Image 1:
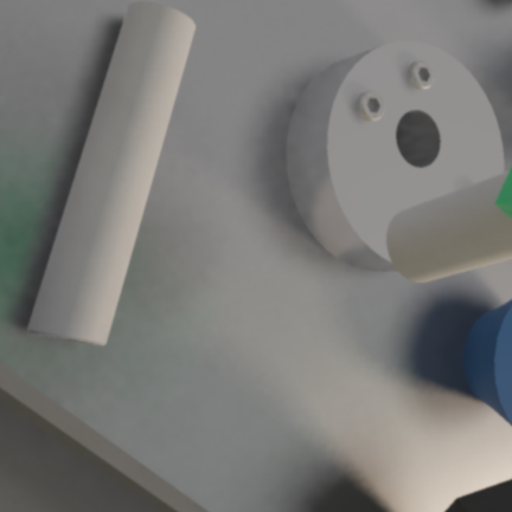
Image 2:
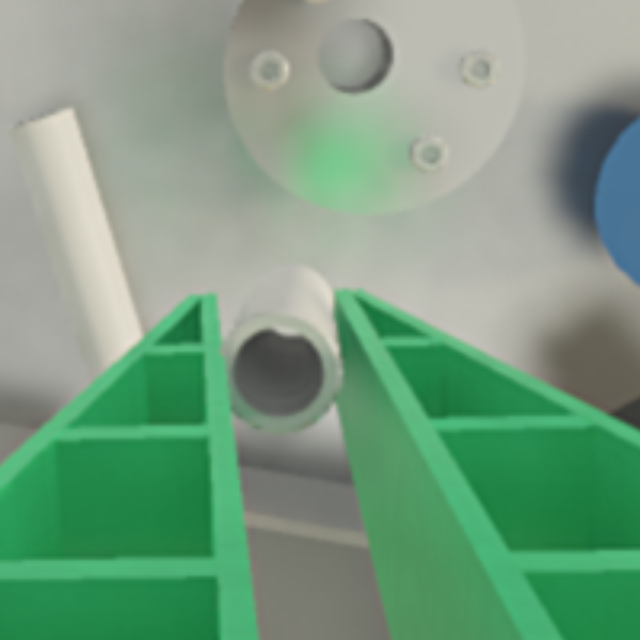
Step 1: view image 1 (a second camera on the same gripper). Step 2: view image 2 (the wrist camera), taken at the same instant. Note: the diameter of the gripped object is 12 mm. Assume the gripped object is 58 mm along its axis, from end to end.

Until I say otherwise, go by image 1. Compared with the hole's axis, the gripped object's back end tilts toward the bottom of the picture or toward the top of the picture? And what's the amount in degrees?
up, 9 degrees
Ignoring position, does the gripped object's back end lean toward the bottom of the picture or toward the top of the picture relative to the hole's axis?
up
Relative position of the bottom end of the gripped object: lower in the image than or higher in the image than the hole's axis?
lower
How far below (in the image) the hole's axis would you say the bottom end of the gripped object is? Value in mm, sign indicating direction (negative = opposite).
19.2
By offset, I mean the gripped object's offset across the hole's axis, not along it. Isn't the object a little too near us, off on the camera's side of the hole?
Yes
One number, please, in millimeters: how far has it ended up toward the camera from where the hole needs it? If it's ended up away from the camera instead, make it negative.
+30.8 mm
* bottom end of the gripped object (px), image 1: (415, 245)
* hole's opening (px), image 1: (418, 138)
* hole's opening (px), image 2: (355, 56)
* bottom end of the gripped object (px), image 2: (291, 305)
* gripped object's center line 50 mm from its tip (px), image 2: (280, 359)
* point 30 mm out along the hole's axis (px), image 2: (377, 67)
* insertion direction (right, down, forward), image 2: [0.12, -0.20, 0.97]
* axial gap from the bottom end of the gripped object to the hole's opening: 31.0 mm
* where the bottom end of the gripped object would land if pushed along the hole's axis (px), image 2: (282, 257)
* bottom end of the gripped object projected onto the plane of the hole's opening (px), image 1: (308, 251)
